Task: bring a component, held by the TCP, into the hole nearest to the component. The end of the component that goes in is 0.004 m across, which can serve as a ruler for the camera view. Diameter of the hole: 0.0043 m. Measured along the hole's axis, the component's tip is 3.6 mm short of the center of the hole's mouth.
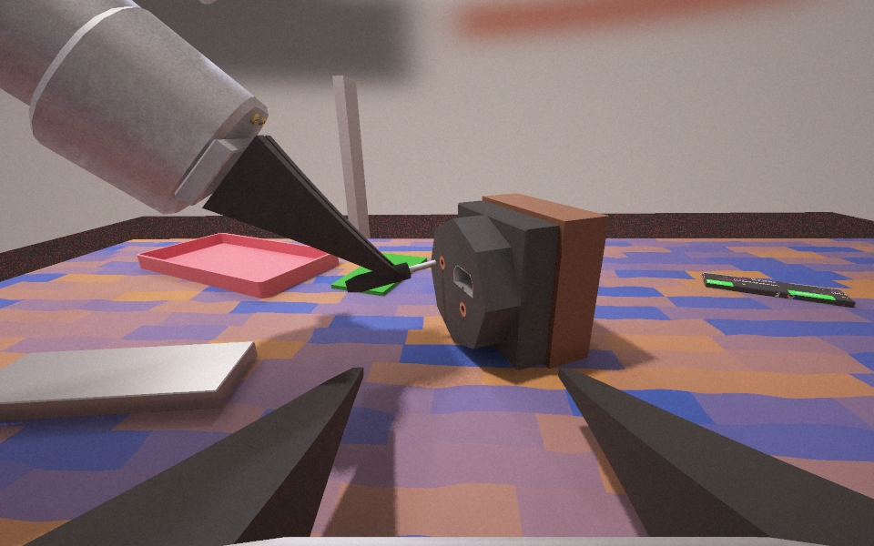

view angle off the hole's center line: 70°
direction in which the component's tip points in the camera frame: [0.93, -0.26, 0.25]
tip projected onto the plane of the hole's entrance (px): [441, 262]
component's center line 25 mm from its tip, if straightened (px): [396, 268]

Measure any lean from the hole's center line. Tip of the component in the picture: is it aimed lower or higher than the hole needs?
higher

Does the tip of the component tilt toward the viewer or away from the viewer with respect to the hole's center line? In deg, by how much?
toward, 4°

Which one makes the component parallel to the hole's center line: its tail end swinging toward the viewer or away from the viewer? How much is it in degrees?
toward, 4°

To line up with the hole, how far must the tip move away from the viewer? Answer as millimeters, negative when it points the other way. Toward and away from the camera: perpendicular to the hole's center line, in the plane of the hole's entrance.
-1.2
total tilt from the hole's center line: 8°
